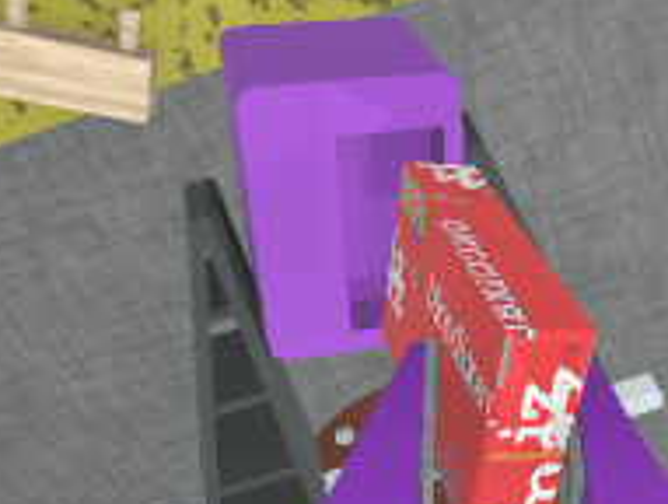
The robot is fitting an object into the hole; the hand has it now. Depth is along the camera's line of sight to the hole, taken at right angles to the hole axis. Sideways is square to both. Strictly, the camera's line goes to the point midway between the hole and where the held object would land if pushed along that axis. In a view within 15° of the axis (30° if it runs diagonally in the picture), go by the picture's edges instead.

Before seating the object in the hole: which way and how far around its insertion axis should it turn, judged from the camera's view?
counterclockwise 10°
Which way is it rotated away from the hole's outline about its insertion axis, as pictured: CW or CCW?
CW
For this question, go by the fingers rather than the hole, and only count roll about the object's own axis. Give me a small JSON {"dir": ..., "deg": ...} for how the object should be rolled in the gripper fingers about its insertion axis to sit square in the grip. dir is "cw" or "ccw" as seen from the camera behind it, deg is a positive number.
{"dir": "ccw", "deg": 9}
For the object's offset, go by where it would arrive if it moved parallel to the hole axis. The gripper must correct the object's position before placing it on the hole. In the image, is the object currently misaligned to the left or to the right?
To the right
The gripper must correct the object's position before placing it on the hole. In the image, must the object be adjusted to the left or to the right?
To the left
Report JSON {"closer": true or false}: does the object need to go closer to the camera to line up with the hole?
{"closer": false}
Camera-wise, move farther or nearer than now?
Farther
